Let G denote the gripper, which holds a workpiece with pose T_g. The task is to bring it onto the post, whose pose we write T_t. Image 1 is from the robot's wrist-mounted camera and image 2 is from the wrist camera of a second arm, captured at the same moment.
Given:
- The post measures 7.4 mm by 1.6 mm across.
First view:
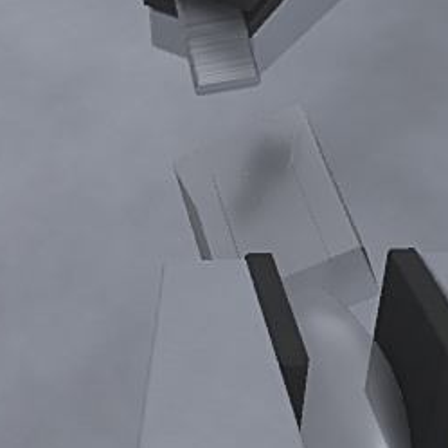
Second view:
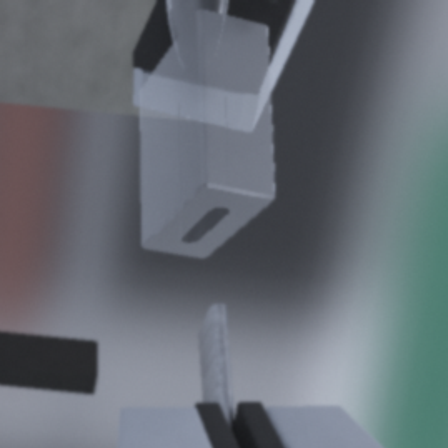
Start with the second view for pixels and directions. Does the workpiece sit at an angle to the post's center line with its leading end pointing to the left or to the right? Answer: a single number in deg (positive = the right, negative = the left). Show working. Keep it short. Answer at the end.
Leading end at (204, 225)
20 mm back along its center line: (200, 59)
If it were straight, that would be at (193, 68)
The difference has a component of 7.4 px to the right
At about 9.31 px/mm, that's 7.4 / 9.31 = 0.8 mm
Its rear end leans asin(0.8 / 20) = 2° that way, so its leading end points to the left
Final answer: -2
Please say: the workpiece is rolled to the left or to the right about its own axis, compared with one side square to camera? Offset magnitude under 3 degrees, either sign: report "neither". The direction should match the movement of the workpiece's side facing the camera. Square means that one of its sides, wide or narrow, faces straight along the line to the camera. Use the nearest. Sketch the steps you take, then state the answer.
Across its leading end, its midline runs from (169, 219) to (239, 231)
Square to the camera, that would run from (164, 229) to (245, 221)
So it's rolled about 30° to the right
Final answer: Right
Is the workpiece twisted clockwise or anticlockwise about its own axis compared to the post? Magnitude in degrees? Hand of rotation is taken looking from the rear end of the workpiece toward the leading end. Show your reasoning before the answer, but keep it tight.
Across its leading end, its midline runs from (169, 219) to (239, 231)
Matched to the post, that would run from (165, 225) to (243, 225)
So it's rolled about 18° anticlockwise
Final answer: Anticlockwise, 18 degrees
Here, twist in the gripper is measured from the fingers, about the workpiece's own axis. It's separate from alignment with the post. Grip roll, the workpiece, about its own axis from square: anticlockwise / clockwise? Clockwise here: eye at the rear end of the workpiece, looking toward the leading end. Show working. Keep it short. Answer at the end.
Across its leading end, its midline runs from (169, 219) to (239, 231)
Square in the fingers, that would run from (164, 227) to (244, 223)
So it's rolled about 24° anticlockwise
Final answer: Anticlockwise
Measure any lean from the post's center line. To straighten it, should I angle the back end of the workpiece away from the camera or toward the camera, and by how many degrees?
Away from the camera, 4 degrees
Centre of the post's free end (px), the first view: (227, 85)
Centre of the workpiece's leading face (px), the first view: (246, 156)
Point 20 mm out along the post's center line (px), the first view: (261, 220)
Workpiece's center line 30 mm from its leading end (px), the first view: (331, 389)
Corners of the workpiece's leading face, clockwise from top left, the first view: (170, 160), (300, 99), (320, 153), (197, 208)
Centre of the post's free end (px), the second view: (211, 320)
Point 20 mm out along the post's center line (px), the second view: (199, 153)
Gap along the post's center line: 11.1 mm
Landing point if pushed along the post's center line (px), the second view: (211, 320)
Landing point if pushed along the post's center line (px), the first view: (228, 86)
